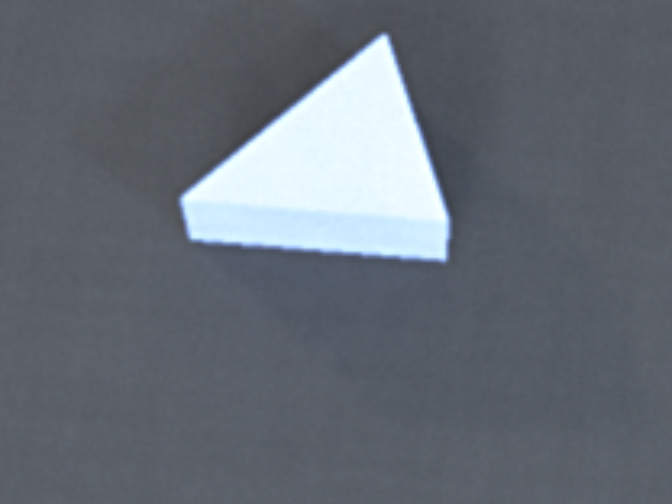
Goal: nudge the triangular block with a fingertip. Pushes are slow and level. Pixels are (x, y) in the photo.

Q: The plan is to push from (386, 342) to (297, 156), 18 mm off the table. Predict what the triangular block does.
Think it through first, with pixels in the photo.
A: In the photo, it goes mostly up.
The center of mass is at (339, 172). Projected to the push's height, it's at (339, 167).
The push's line passes left of the center of mass.
Pushing up, left of the center of mass, turns it clockwise.
Answer: It slides, and turns clockwise by about 30° (seen from above).
